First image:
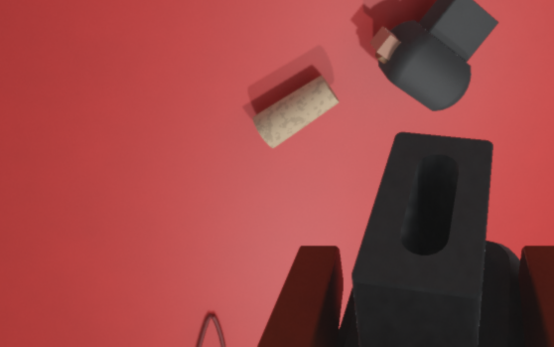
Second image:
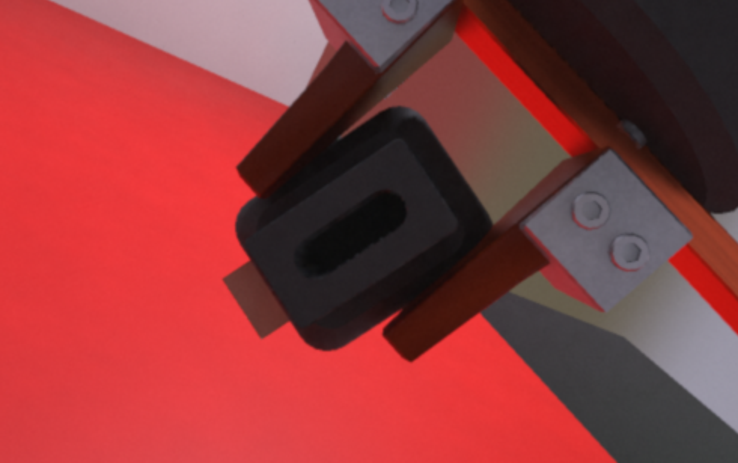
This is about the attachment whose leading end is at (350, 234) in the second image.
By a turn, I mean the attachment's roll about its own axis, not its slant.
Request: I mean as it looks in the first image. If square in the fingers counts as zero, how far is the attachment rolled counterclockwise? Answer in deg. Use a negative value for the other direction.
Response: -9

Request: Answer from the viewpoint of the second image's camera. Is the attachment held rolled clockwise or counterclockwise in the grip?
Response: Clockwise

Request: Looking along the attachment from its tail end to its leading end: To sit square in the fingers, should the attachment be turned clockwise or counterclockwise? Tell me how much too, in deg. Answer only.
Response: 9° clockwise

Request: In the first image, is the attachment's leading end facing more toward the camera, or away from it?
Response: Toward

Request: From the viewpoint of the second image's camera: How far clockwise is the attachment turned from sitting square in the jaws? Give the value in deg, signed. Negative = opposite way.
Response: 9
